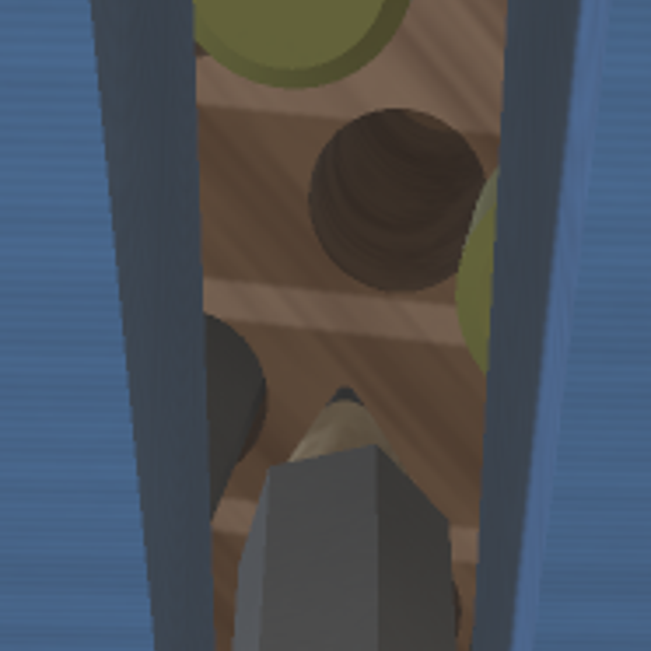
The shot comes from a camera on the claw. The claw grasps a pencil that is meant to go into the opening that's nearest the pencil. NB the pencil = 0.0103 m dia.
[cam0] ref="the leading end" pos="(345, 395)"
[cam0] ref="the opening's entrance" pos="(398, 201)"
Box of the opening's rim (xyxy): [308, 108, 488, 292]
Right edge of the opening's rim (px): (488, 203)
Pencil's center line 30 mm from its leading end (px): (343, 623)
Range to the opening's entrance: 22.6 cm
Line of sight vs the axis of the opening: 15°

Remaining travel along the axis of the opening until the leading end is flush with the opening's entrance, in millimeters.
Hard to tell from nearly end-on: about 11 to 35 mm. A look from the side would settle it.
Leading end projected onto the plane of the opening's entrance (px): (398, 244)

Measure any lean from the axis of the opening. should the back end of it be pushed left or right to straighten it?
left

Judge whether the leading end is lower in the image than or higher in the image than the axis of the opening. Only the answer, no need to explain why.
Lower

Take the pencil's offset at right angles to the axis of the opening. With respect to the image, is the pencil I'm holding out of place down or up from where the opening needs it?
down

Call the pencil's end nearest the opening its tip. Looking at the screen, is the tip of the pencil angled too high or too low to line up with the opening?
Too high

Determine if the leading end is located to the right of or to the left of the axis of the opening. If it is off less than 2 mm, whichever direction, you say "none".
none
